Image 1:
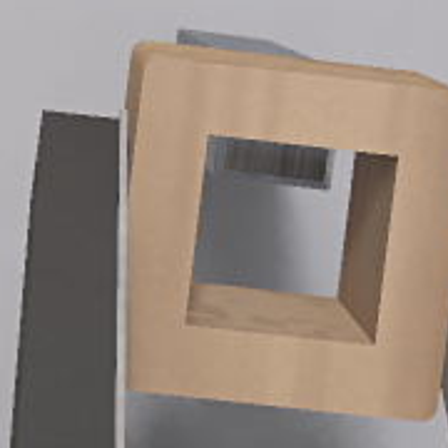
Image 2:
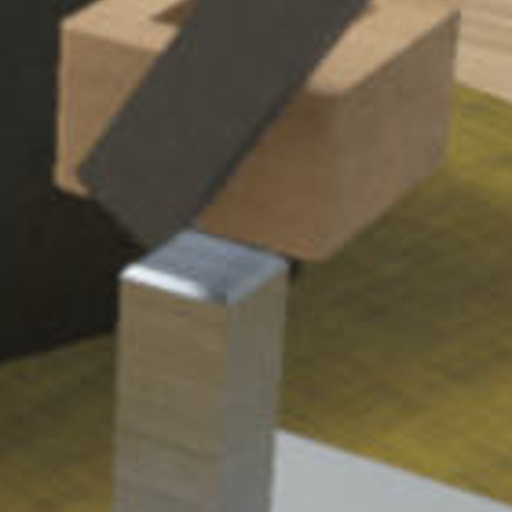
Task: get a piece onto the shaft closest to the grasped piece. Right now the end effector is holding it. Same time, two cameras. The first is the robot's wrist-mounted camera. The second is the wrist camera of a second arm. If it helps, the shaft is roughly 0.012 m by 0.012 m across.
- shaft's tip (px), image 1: (281,125)
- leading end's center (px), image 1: (262,203)
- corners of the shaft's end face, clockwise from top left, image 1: (237,67), (338,81), (324,182), (223,169)
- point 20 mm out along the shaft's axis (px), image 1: (320,153)
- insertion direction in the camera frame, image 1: [-0.05, -0.01, 1.00]
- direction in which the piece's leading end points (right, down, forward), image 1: [-0.04, -0.03, 1.00]
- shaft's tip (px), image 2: (205,260)
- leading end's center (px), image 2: (253,172)
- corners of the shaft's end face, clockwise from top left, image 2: (134,265), (186,229), (276,255), (225,293)
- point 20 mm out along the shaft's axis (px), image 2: (216,71)
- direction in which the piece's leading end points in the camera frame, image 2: [-0.02, 0.91, 0.41]
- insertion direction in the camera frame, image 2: [-0.01, 0.92, 0.40]
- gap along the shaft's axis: 12 mm
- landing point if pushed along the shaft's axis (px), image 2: (246,288)
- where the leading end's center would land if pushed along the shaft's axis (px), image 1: (242,182)
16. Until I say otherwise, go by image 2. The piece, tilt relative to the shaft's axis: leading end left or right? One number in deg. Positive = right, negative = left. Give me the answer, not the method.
-1
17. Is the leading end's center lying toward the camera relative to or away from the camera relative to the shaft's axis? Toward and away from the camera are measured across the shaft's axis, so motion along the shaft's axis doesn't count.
toward
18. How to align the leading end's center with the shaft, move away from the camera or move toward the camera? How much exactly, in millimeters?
6 mm away
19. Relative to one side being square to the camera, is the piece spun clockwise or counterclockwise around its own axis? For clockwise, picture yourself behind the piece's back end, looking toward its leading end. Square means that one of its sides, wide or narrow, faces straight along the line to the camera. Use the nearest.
clockwise
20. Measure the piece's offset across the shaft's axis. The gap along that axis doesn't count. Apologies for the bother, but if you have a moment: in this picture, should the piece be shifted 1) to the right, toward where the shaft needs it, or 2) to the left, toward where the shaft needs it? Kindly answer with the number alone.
2
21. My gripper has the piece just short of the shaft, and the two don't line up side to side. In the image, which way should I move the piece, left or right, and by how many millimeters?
Left, 4 mm
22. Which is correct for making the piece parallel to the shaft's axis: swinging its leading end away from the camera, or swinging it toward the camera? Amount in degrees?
1° toward
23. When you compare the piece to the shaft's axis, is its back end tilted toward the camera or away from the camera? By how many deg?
1° toward
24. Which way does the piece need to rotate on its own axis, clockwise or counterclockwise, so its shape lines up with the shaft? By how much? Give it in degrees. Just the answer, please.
1° clockwise
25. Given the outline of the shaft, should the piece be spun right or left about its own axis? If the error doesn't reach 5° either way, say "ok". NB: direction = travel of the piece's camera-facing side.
ok
